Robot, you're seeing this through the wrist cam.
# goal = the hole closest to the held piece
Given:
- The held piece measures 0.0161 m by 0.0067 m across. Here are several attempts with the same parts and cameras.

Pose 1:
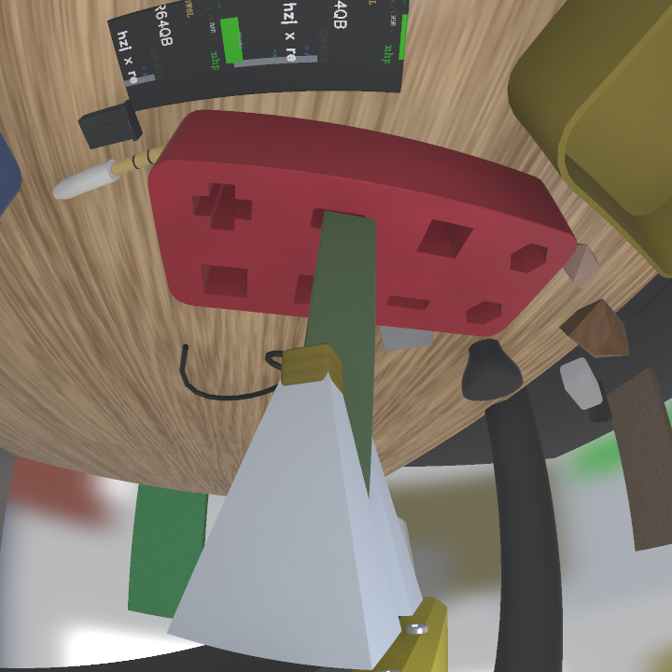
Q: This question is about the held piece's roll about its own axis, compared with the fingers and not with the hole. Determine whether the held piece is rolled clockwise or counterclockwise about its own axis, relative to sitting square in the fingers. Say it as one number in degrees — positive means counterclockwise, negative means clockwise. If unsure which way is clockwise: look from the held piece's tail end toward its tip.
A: -27
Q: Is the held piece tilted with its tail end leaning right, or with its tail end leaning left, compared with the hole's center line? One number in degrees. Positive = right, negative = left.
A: -5
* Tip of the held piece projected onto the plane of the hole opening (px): (347, 206)
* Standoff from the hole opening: 8.2 mm

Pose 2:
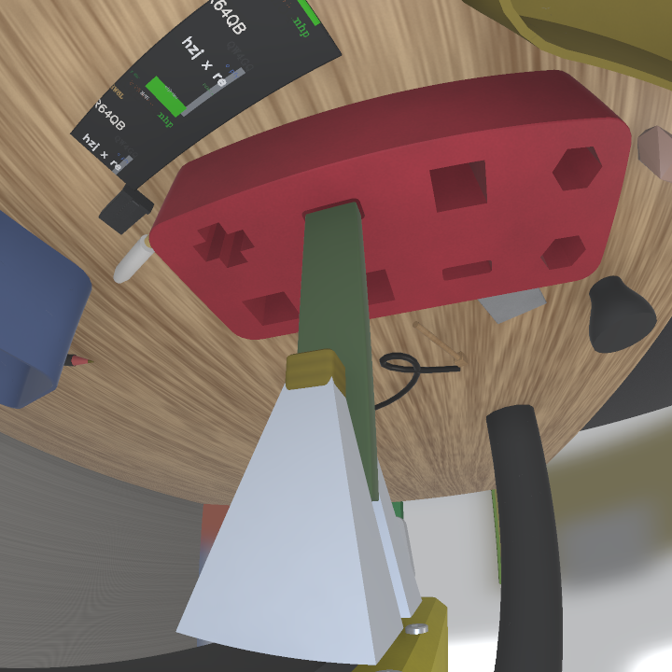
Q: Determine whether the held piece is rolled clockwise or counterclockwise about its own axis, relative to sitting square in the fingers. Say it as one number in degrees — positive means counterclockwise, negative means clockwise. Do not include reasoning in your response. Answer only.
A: 0
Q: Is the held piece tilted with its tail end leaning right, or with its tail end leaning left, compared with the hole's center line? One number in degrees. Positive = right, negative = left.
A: 0
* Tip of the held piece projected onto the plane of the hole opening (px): (333, 215)
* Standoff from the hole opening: 0.4 mm
